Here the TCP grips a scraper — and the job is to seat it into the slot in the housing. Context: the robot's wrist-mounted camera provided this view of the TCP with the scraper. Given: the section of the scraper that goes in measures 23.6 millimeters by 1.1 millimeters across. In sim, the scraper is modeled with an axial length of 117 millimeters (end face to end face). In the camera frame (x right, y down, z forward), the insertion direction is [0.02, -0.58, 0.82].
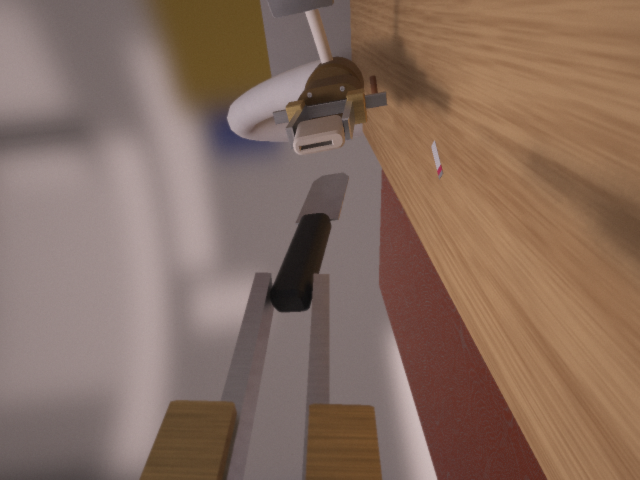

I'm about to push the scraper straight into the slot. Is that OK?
Not yet. Swing the scraper's rear end 9° right, pivoting on its tip. Twist it 2° clockwise, as seen from its rear end. Move the scraper 12.8 mm left. Then push it straight in.
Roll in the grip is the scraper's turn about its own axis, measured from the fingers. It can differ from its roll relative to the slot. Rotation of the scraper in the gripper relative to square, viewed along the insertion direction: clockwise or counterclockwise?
Counterclockwise
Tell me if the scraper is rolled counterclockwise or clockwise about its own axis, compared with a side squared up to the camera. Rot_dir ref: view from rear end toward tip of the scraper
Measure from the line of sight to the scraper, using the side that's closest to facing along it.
counterclockwise
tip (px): (332, 174)
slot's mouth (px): (316, 145)
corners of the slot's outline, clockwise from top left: (299, 146), (331, 140), (332, 144), (300, 150)
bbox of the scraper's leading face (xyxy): [322, 172, 343, 176]
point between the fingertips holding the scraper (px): (293, 288)
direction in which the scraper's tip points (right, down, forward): [0.18, -0.58, 0.79]
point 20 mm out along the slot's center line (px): (315, 155)
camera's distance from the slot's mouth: 27.6 cm
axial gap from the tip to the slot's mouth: 53.4 mm
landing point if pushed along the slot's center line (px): (332, 146)
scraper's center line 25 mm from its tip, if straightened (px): (333, 191)
